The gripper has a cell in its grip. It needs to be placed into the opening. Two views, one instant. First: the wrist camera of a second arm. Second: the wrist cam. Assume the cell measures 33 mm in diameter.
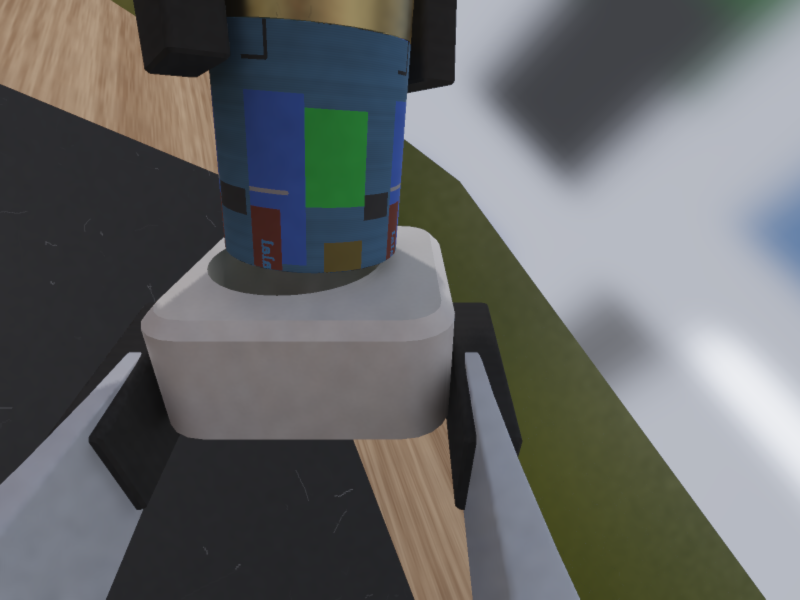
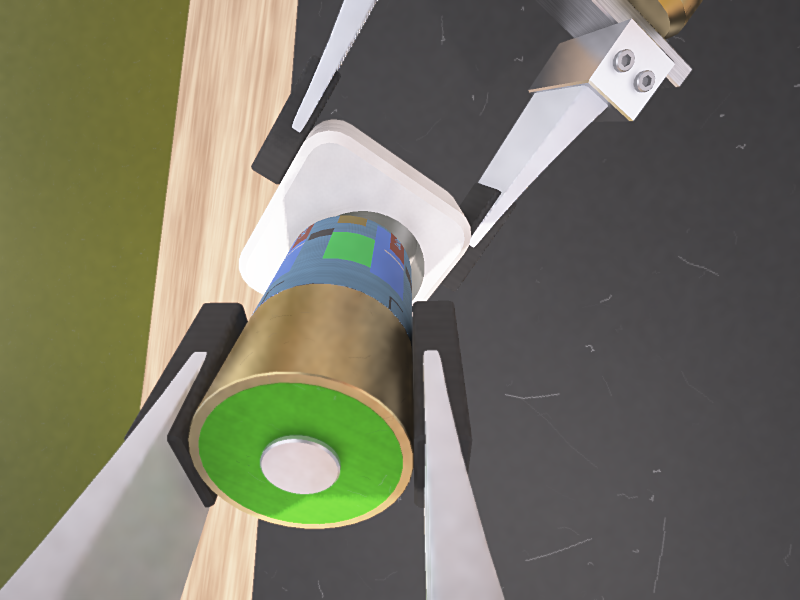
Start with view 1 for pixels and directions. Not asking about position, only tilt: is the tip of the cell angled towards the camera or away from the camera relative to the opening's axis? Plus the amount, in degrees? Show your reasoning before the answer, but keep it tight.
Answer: If it were straight, the cell would be seen about 70° from end-on
It's seen about 72° from end-on
Its back end leans 72 - 70 = 2° away from the camera, so its tip points towards the camera
Final answer: Towards, 2°
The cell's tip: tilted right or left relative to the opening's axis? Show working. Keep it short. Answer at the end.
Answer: Tip at (313, 244)
30 mm back along its center line: (312, 77)
If it were straight, that would be at (297, 77)
The difference has a component of 15.1 px right
At about 5.96 px/mm, that's 15.1 / 5.96 = 2.5 mm
Its back end leans asin(2.5 / 30) = 5° that way, so its tip points left
Final answer: Left
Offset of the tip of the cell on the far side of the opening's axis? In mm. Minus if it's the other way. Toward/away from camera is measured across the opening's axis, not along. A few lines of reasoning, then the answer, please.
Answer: View 1: tip at (313, 244), opening at (297, 257)
View 2: tip at (349, 274), opening at (363, 271)
Let g be the gap along the axis, d the offset away from view 1's camera, and s the offset to the right in view 1
s ≈ 3.3 mm
In view 1 it looks 2.2 mm out along the axis: 0.93 g + 0.37 d - 0.01 s = 2.2
In view 2 it looks 1.0 mm out along the axis: 0.43 g + 0.85 d - 0.31 s = 1.0
Solving: g = 1.8 mm, d = 1.5 mm
Final answer: 1.5
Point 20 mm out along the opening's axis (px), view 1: (285, 152)
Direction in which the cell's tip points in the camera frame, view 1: [-0.07, 0.91, 0.41]
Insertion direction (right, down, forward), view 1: [0.00, 0.89, 0.46]
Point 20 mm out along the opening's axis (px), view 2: (363, 308)
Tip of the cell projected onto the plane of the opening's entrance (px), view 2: (349, 271)
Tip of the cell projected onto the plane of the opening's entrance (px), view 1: (314, 253)
